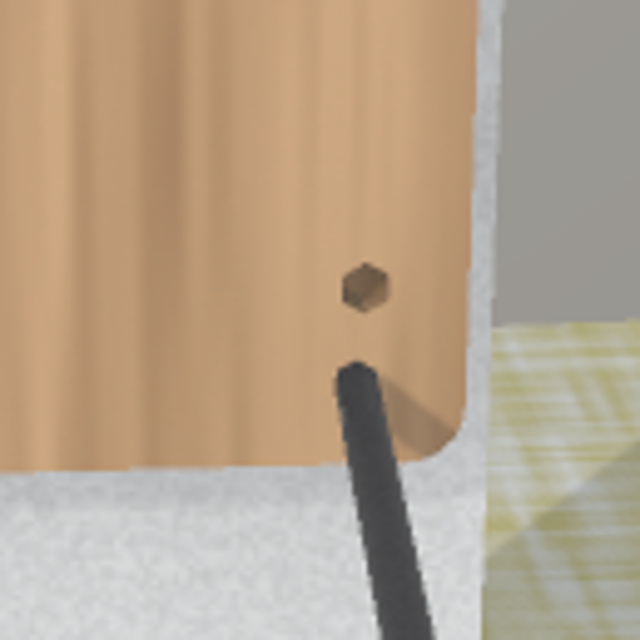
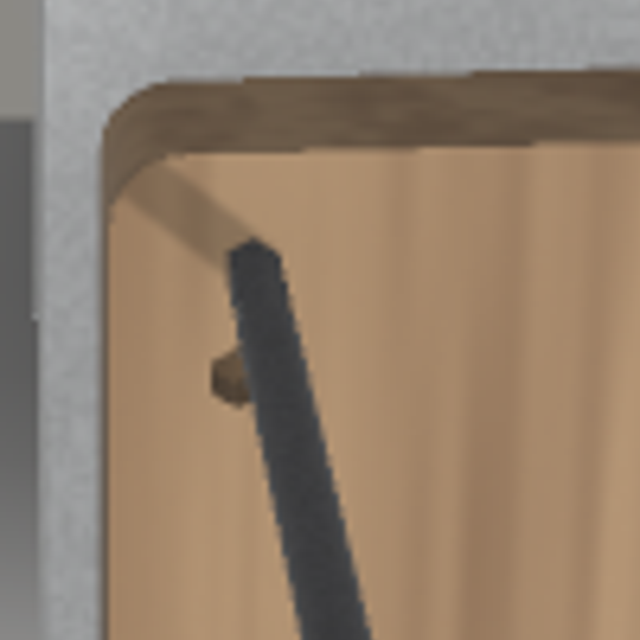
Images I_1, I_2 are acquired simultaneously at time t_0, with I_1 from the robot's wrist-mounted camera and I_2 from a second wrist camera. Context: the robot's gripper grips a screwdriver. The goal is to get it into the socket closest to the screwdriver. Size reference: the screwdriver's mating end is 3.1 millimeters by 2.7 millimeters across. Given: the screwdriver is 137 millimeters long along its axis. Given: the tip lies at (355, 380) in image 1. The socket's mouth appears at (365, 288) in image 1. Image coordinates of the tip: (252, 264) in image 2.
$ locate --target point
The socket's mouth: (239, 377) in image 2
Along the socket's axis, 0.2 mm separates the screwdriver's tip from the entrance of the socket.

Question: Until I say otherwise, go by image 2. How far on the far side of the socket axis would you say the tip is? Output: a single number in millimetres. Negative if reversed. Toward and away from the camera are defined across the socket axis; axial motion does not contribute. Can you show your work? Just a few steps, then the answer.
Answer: Image 2: tip at (252, 264), socket at (239, 377)
Image 1: tip at (355, 380), socket at (365, 288)
Let g be the gap along the axis, d the offset away from image 2's camera, and s the offset to the right in image 2
s ≈ 1.8 mm
In image 2 it looks -5.7 mm out along the axis: 0.38 g + 0.93 d - 0.01 s = -5.7
In image 1 it looks 5.8 mm out along the axis: 0.33 g - 0.94 d - 0.06 s = 5.8
Solving: g = 0.2 mm, d = -6.2 mm
Answer: -6.2
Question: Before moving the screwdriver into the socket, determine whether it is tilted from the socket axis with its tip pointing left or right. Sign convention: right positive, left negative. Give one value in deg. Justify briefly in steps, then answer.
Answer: Tip at (252, 264)
30 mm back along its center line: (302, 488)
If it were straight, that would be at (296, 488)
The difference has a component of 5.5 px right
At about 21.39 px/mm, that's 5.5 / 21.39 = 0.3 mm
Its tail end leans asin(0.3 / 30) = 1° that way, so its tip points left
Answer: -1
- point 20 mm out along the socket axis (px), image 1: (391, 392)
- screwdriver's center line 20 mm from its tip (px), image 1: (377, 489)
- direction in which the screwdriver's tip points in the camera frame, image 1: [0.04, -0.46, 0.89]
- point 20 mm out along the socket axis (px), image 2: (267, 527)
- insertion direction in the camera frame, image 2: [0.03, -0.46, 0.89]
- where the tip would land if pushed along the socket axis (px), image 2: (252, 263)
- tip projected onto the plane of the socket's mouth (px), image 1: (355, 379)
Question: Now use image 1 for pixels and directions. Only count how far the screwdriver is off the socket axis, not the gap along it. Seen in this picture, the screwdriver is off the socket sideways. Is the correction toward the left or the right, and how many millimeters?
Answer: Toward the right, 2.1 mm
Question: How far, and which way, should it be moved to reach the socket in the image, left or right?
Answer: 2.1 mm right
